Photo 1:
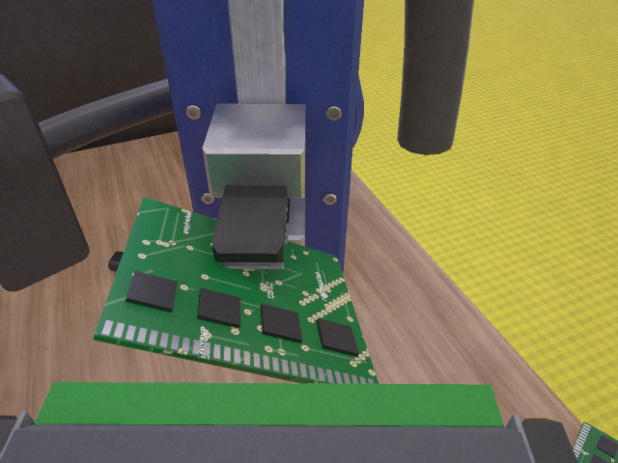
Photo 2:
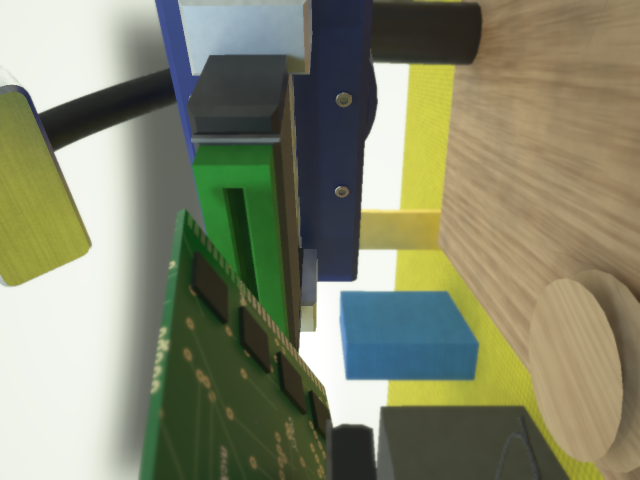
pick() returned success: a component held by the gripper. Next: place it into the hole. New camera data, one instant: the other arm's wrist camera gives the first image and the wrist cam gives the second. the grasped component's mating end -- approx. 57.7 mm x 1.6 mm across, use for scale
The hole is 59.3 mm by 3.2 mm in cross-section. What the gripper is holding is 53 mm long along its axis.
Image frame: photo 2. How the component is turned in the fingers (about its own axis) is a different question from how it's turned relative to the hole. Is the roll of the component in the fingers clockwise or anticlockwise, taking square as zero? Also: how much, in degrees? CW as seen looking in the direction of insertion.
25° anticlockwise
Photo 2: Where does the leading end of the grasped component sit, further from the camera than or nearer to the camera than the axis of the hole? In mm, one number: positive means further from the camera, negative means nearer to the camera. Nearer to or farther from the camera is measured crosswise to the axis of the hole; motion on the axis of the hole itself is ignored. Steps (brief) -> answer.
Photo 2: leading end at x=262, y=312, hole at x=250, y=294
Photo 1: leading end at x=251, y=370, hole at x=274, y=405
Let g be the gap along the axis, d the offset away from photo 2's camera, and s the offset to the right in photo 2
s ≈ 3.1 mm
In photo 2 it looks 3.3 mm out along the axis: 0.75 g + 0.66 d - 0.01 s = 3.3
In photo 1 it looks -4.8 mm across the axis (right is positive): 0.97 d + 0.26 s = -4.8
Solving: g = 9.5 mm, d = -5.8 mm
Final answer: -5.8
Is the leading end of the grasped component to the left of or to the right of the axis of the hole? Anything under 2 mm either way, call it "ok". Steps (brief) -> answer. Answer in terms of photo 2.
Leading end at x=262, y=312, hole at x=250, y=294
Gap along the axis ≈ 9.4 mm
Pushed straight in, it lands at x=266, y=279
Its miss has a component of 13.8 px to the right
Scale that way ≈ 4.45 px/mm
Offset = 13.8 / 4.45 = 3.1 mm
Final answer: Right
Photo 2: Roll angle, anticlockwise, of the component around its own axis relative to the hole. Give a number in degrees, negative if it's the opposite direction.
+25
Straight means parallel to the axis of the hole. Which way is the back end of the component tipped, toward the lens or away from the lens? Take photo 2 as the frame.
Toward the lens
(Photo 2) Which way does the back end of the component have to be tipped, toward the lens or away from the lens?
Away from the lens
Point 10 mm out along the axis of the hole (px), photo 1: x=277, y=355
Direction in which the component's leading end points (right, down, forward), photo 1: [0.13, 0.51, -0.85]
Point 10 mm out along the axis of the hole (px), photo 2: x=245, y=329
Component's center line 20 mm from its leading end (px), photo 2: x=270, y=389
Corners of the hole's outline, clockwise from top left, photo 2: x=225, y=189, x=242, y=189, x=268, y=368, x=256, y=368
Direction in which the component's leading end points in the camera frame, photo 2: [-0.16, -0.55, 0.82]
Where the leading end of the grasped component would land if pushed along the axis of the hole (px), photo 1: x=246, y=417
